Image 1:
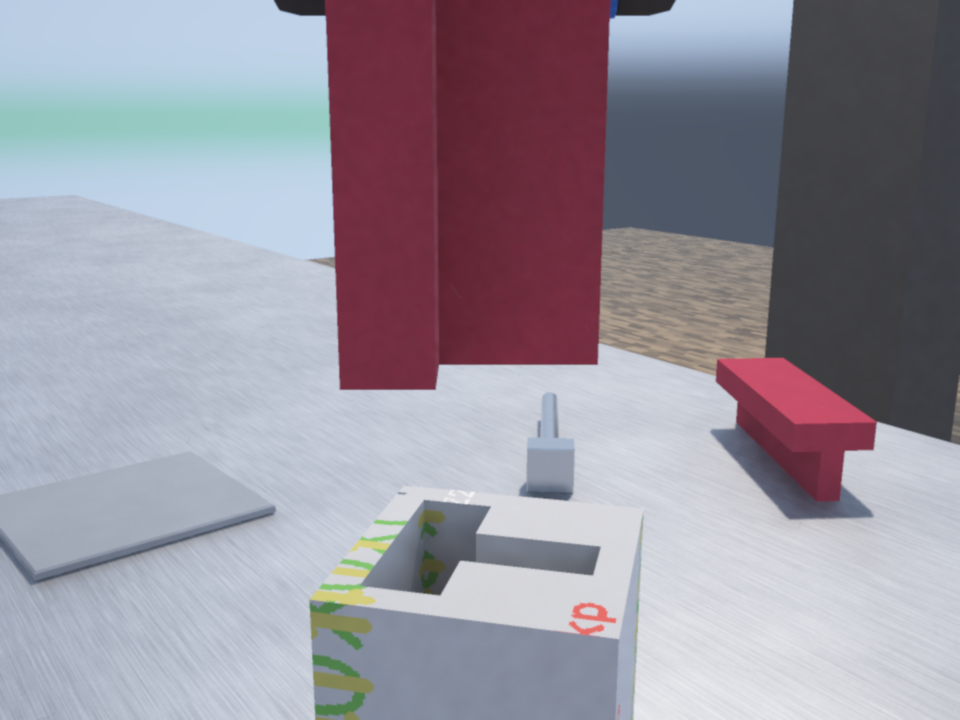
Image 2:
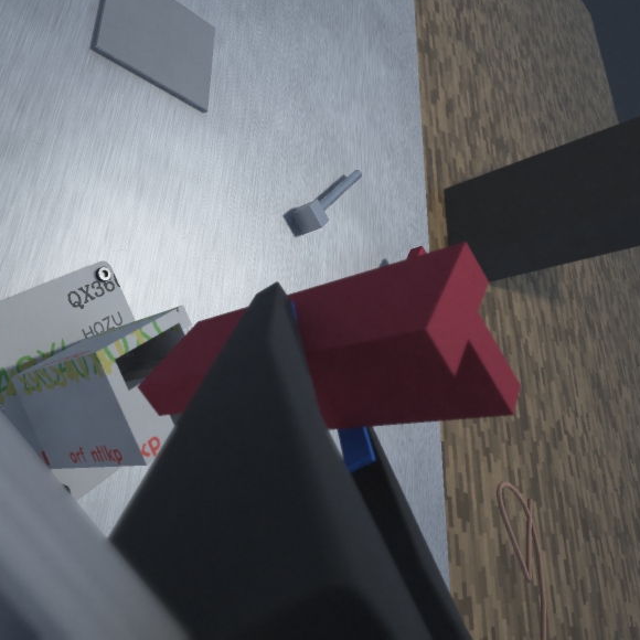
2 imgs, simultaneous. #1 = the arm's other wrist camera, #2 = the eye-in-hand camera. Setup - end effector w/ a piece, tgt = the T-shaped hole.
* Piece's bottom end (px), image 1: [474, 356]
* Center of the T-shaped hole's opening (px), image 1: [493, 549]
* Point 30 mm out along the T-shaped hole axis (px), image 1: [494, 316]
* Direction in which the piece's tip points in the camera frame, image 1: [0.00, 0.97, 0.26]
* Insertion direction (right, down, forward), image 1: [0.00, 0.97, 0.26]
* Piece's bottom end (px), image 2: [197, 390]
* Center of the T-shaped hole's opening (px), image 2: [166, 379]
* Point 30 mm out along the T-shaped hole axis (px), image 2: [231, 366]
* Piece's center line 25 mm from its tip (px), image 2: [266, 379]
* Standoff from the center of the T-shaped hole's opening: 28 mm
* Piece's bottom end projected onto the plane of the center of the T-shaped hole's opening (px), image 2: [136, 401]
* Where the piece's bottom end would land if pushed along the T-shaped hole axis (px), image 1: [474, 595]
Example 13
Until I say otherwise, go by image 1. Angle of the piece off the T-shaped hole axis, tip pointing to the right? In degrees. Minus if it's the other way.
0
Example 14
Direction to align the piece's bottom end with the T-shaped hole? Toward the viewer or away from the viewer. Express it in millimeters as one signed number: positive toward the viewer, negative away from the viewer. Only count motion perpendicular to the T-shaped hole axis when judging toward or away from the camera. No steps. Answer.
-12
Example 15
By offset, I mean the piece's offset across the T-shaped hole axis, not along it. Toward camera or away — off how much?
12 mm toward the camera.
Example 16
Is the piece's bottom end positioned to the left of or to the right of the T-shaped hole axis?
Left
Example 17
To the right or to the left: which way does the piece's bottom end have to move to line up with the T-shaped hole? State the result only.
Right
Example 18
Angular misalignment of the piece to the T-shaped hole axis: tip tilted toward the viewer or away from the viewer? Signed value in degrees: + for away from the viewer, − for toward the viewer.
0
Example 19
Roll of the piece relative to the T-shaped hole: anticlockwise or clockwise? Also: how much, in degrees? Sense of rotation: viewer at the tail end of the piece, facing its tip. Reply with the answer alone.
14 degrees anticlockwise
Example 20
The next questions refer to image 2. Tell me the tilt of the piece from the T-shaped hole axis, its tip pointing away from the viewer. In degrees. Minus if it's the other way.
0
